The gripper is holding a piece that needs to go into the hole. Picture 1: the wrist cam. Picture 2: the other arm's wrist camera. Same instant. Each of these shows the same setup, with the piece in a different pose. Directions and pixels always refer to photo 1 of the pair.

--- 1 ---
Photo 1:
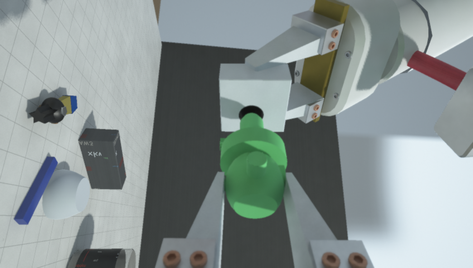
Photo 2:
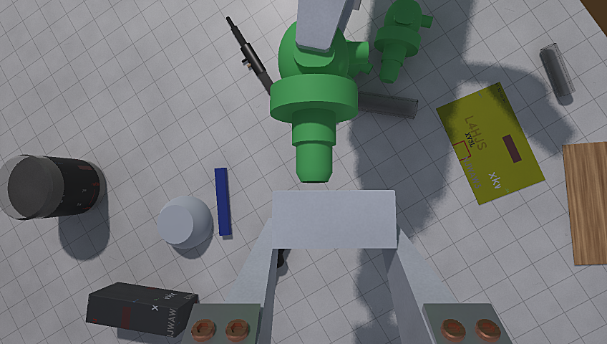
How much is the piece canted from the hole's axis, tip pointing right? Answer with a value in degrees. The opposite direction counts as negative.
0
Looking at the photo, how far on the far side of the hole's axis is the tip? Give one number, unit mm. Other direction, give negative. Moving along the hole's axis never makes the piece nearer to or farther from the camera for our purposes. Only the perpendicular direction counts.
0.0
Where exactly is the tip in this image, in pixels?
(251, 119)

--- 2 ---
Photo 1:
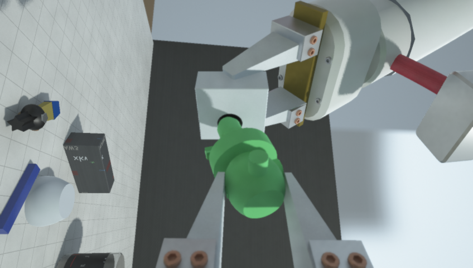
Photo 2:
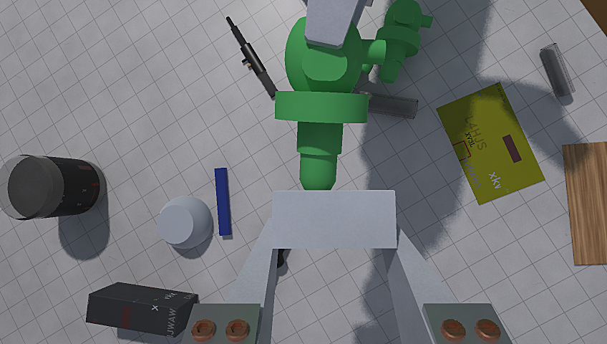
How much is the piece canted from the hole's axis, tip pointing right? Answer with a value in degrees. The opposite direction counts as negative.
-17
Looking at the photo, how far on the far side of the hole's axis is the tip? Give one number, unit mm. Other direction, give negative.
-1.1
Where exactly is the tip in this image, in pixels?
(226, 123)

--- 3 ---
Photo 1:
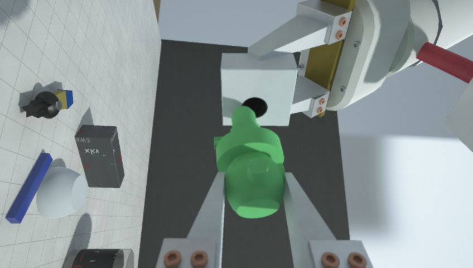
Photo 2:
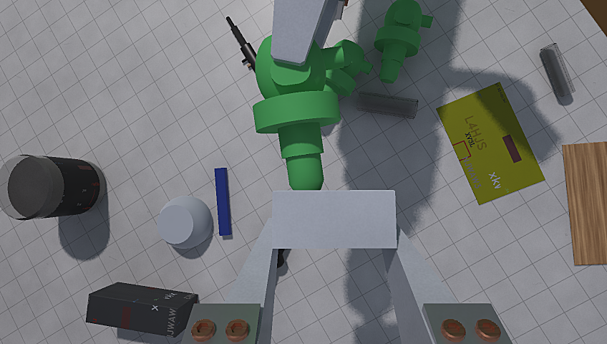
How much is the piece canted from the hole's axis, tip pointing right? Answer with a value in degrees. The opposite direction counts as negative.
-6
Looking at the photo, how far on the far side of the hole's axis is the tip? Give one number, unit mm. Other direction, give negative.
+2.1
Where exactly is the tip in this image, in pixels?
(242, 112)

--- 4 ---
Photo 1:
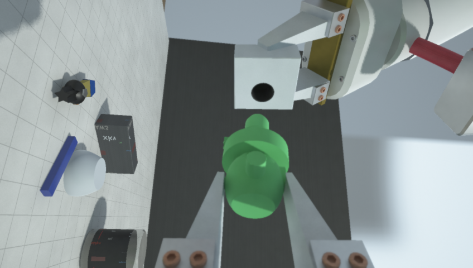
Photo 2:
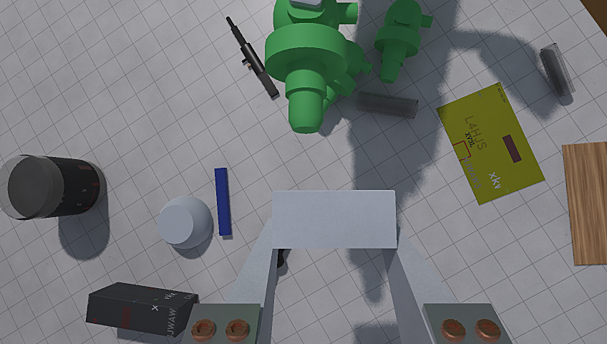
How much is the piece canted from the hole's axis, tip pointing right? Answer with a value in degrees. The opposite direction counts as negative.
+4
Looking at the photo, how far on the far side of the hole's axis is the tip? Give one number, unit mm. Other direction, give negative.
+2.7
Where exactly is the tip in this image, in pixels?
(257, 120)
